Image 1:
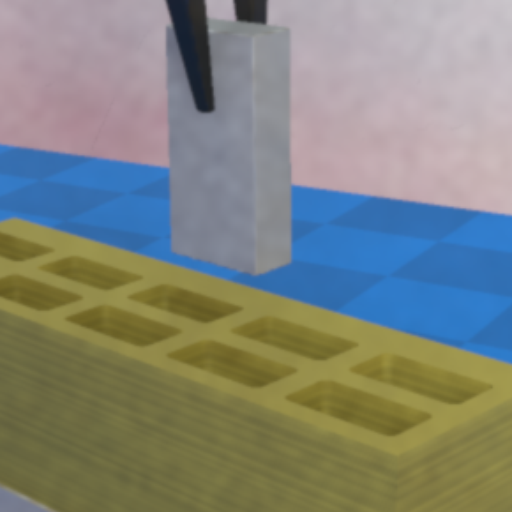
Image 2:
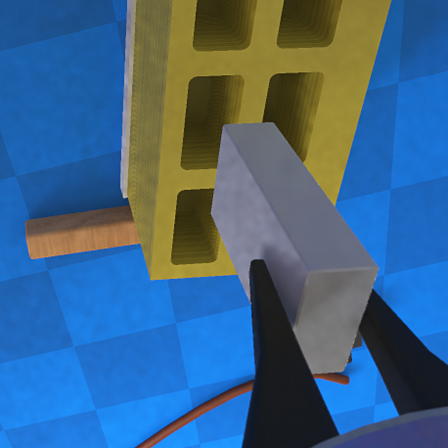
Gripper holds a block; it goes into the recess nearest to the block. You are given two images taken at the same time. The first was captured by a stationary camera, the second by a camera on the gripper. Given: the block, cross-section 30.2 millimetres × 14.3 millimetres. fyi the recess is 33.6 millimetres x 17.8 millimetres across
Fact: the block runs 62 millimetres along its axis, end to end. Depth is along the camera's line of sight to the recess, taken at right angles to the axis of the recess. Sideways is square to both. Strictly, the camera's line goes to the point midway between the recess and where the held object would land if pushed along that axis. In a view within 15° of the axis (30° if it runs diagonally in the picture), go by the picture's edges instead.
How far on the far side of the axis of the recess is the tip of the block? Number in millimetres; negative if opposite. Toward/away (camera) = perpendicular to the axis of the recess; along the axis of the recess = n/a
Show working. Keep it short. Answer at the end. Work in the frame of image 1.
Image 1: leading end at (230, 257), recess at (230, 362)
Image 2: leading end at (240, 170), recess at (211, 124)
Let g be the gap along the axis, d the offset away from image 1's camera, and s the offset to the right in image 1
s ≈ 0.1 mm
In image 1 it looks 27.5 mm out along the axis: 0.93 g + 0.38 d = 27.5
In image 2 it looks 1.0 mm across the axis (right is positive): 0.98 d + 0.18 s = 1.0
Solving: g = 29.2 mm, d = 1.0 mm
Final answer: 1.0
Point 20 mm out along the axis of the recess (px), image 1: (230, 292)
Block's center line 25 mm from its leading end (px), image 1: (228, 166)
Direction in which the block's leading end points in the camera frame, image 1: [0.06, 0.97, 0.25]
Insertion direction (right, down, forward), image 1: [0.05, 0.97, 0.25]
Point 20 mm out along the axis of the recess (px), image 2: (228, 155)
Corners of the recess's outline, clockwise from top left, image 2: (189, 76), (245, 74), (231, 167), (179, 170)
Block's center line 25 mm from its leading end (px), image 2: (269, 221)
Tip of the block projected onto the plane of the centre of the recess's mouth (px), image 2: (213, 122)
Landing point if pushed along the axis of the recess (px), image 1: (231, 361)
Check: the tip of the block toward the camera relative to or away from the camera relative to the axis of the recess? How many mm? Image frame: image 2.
0.1 mm toward
